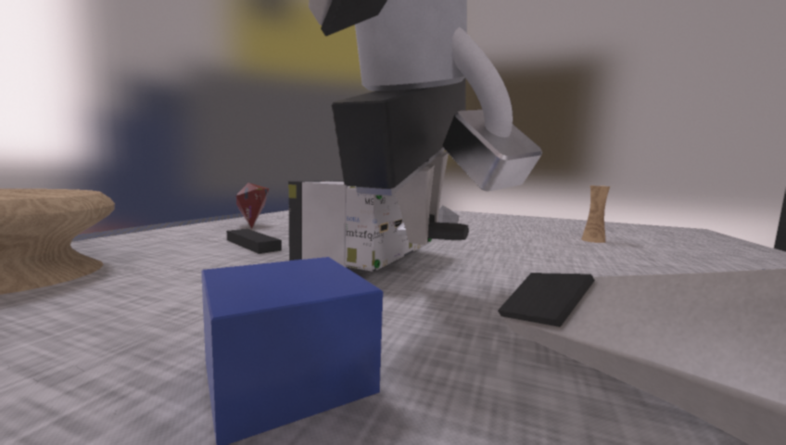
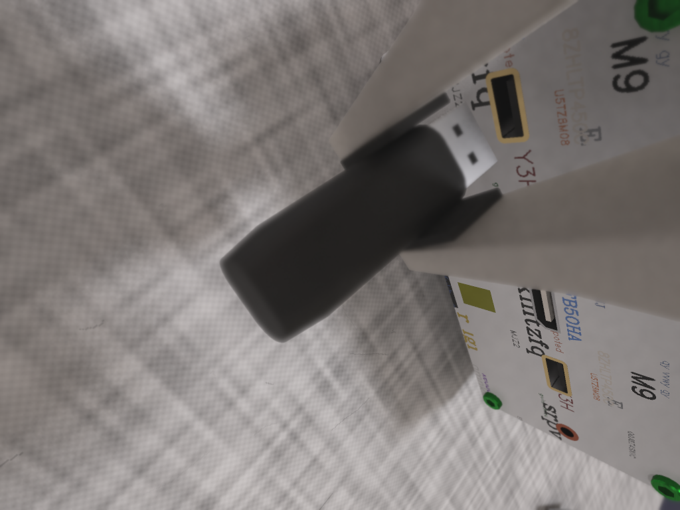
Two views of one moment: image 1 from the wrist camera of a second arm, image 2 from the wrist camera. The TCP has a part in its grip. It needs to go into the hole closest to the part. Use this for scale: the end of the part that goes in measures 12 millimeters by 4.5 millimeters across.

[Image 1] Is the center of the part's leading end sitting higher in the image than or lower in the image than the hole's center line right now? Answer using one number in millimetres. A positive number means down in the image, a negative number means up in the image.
-0.7
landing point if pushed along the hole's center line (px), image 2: (510, 107)
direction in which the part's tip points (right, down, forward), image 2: [0.69, -0.54, 0.49]
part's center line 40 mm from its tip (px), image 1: (452, 231)
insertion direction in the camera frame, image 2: [0.71, -0.55, 0.44]
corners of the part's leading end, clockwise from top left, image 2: (447, 112), (466, 100), (498, 161), (478, 169)
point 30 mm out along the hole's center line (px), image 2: (410, 181)

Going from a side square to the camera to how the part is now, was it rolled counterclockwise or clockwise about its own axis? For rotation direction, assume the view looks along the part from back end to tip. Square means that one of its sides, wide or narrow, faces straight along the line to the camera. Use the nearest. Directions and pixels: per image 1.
counterclockwise

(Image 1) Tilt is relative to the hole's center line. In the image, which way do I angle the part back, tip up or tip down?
Tip up
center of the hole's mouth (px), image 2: (507, 107)
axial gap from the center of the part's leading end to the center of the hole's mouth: 13.1 mm
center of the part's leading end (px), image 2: (472, 136)
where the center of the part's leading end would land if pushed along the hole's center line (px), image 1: (384, 226)
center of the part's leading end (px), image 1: (400, 228)

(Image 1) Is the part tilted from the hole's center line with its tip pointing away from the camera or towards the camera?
away
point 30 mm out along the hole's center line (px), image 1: (421, 231)
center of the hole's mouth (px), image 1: (384, 227)

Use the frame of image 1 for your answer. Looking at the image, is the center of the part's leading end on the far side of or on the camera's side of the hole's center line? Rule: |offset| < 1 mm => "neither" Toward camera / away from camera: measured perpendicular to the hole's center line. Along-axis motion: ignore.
neither

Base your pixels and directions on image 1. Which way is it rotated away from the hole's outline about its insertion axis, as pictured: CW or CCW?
CCW

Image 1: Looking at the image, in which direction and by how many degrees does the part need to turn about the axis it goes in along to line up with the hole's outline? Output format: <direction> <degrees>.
clockwise 18.6
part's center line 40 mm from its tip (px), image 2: (310, 258)

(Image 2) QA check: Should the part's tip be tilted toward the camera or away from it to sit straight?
The tip should be tilted 3.4° toward the camera.

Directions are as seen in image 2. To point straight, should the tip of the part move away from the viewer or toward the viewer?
toward
